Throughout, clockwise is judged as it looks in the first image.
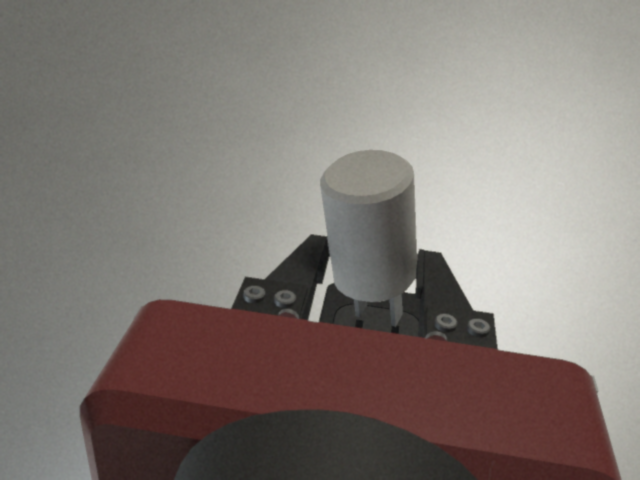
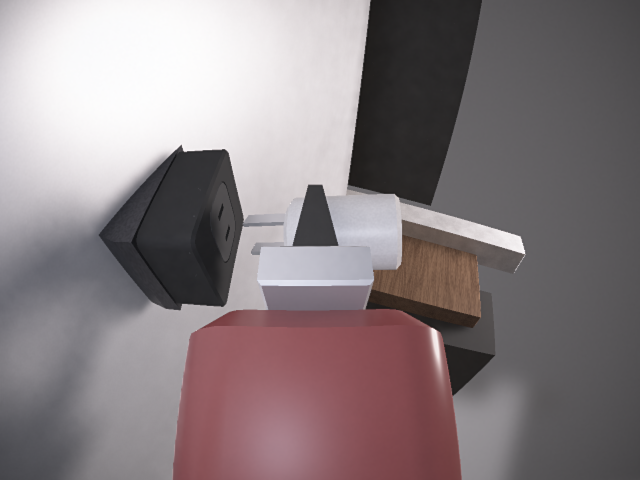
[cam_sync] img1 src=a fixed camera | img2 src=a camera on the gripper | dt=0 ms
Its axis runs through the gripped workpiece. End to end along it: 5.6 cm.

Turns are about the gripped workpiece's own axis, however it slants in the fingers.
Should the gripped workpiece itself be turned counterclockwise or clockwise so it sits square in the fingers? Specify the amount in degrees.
counterclockwise, 17°
